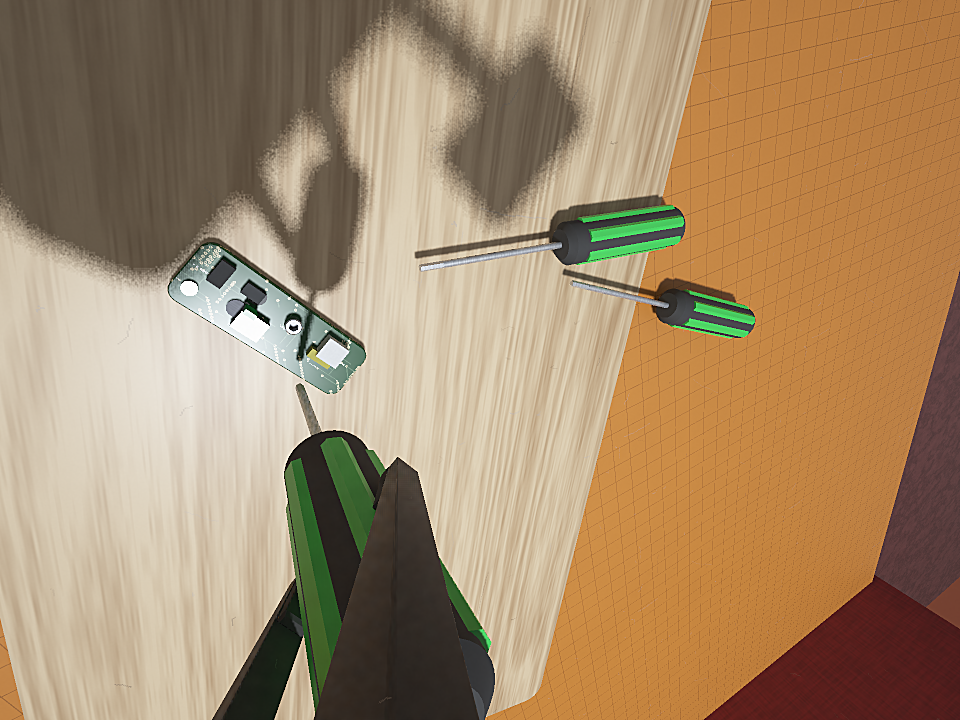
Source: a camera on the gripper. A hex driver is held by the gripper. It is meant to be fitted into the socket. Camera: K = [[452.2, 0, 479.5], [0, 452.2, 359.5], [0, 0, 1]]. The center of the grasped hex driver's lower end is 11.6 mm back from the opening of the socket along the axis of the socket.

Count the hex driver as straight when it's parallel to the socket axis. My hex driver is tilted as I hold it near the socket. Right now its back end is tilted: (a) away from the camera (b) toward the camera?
b

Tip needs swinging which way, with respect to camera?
Toward the camera.

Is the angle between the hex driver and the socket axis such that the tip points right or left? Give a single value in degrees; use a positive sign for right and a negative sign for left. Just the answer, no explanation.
-2

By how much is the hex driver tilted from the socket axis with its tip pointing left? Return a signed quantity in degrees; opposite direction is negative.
2

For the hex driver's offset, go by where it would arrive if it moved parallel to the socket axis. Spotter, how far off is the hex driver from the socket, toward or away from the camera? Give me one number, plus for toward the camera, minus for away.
-19.6 mm

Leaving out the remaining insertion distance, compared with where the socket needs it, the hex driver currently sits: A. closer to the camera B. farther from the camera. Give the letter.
B

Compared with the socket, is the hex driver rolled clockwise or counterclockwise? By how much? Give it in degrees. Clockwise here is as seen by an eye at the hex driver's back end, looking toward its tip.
Unclear from this view: probably between 3 degrees clockwise and 27 degrees counterclockwise. A closer look or another angle would help.

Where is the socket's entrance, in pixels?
[293, 327]

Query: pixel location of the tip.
[299, 386]

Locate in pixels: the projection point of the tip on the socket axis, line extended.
[296, 336]

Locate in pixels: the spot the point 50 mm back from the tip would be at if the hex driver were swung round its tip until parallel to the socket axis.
[314, 455]

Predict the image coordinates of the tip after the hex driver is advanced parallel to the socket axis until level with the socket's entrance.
[296, 375]
